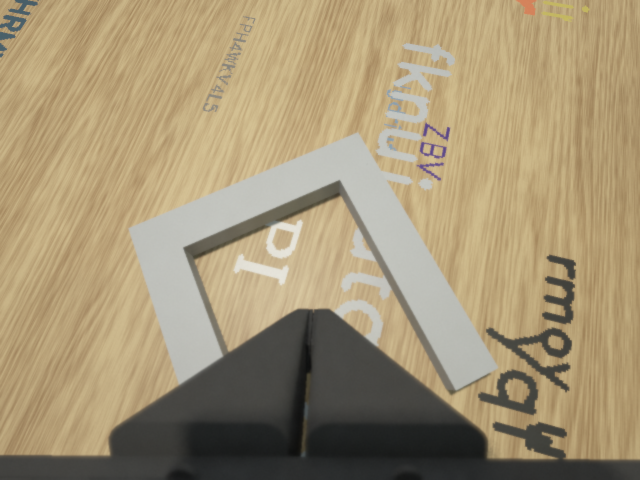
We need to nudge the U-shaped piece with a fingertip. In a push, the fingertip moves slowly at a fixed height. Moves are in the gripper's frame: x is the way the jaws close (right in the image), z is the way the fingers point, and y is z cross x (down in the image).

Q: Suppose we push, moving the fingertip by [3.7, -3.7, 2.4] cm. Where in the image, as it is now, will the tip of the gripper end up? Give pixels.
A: [405, 209]

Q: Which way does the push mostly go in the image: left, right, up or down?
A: up

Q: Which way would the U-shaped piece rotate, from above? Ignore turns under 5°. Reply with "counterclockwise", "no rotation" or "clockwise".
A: counterclockwise

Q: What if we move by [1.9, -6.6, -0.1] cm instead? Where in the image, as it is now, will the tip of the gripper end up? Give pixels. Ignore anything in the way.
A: [369, 133]

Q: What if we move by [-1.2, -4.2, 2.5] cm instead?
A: [284, 199]
